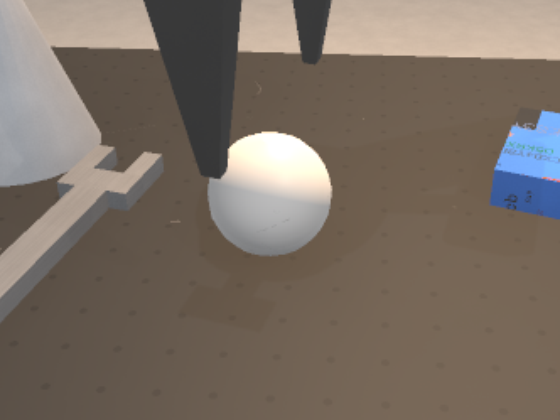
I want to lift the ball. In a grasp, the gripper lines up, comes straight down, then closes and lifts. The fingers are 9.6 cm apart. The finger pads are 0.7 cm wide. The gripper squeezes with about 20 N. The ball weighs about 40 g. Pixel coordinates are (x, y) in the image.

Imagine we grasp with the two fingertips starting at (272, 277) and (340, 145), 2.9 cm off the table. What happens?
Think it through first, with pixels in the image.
Way in: clear.
The fingers overlap it by 1.5 cm from their tips.
They only catch its edge, so the first finger pushes it aside.
Answer: A finger catches its edge, and pushes it aside.
